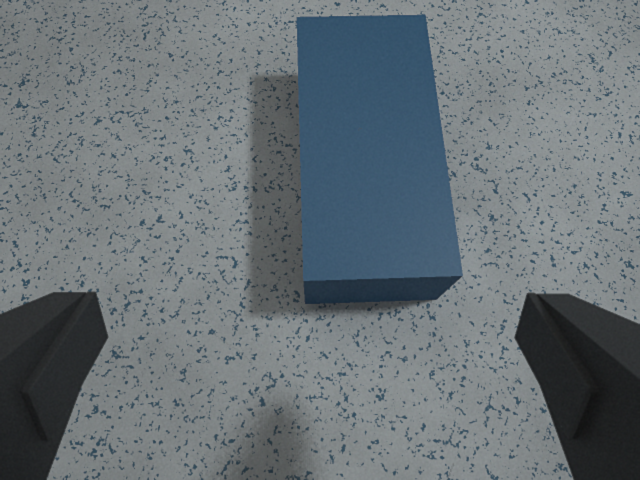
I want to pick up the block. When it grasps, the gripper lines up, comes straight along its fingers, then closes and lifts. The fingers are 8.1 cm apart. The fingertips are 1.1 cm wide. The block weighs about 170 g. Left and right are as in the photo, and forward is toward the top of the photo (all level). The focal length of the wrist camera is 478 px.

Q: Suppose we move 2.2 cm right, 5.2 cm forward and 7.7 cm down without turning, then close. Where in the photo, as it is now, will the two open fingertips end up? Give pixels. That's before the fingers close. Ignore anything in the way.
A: (265, 217) and (475, 218)

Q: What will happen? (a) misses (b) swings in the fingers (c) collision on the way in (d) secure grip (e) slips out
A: d

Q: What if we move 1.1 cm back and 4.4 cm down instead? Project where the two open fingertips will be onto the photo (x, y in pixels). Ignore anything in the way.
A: (164, 386) and (460, 386)

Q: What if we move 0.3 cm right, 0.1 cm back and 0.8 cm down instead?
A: (132, 326) and (519, 326)

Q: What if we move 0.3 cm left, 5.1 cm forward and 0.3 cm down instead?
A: (130, 103) and (472, 106)

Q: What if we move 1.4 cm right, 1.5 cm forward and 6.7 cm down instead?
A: (235, 309) and (475, 309)

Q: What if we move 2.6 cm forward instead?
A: (122, 193) and (502, 195)

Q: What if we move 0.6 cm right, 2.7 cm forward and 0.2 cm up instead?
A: (149, 184) and (534, 186)
